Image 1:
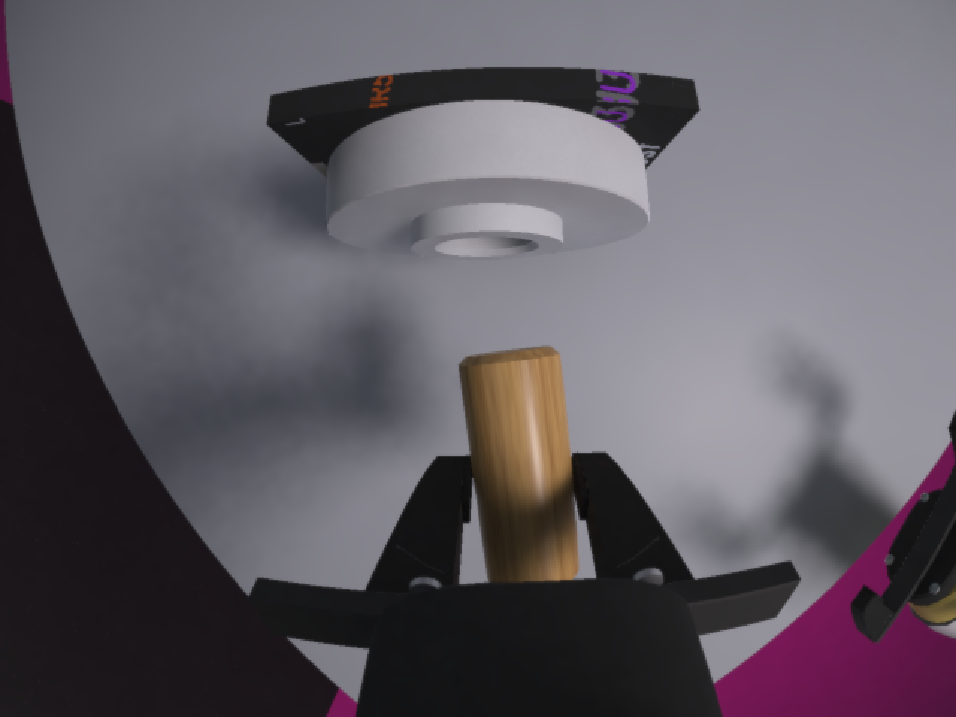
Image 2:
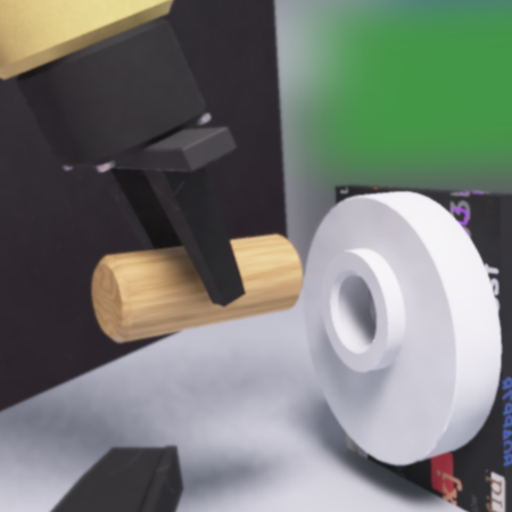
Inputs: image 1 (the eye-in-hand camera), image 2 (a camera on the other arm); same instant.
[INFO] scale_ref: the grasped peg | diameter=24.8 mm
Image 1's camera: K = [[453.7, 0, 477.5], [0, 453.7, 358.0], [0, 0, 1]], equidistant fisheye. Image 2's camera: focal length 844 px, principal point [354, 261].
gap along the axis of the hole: 28.8 mm
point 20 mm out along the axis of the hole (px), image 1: [488, 317]
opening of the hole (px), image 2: [352, 311]

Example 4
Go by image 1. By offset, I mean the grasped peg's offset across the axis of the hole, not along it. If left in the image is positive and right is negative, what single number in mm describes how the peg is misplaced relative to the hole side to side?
-4.8 mm

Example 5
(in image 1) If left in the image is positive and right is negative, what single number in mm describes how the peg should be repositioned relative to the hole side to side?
+4.8 mm
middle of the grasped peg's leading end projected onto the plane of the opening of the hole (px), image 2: [358, 261]
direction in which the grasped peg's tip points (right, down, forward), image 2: [0.77, -0.12, 0.62]
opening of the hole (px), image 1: [487, 247]

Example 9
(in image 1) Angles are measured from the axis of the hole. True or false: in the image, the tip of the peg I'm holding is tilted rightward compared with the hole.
False

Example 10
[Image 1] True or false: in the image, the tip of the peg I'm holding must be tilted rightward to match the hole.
True
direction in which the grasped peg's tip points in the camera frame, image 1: [-0.13, -0.99, -0.04]

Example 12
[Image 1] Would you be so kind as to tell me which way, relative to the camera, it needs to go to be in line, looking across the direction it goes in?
Away from the camera

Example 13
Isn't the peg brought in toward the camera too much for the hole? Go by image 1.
Yes
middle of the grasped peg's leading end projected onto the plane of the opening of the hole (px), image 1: [505, 233]
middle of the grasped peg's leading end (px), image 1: [508, 350]
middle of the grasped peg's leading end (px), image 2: [284, 272]

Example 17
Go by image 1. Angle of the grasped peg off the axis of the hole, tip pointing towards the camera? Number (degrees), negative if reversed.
0
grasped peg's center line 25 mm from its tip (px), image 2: [217, 282]
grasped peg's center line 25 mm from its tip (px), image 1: [520, 451]
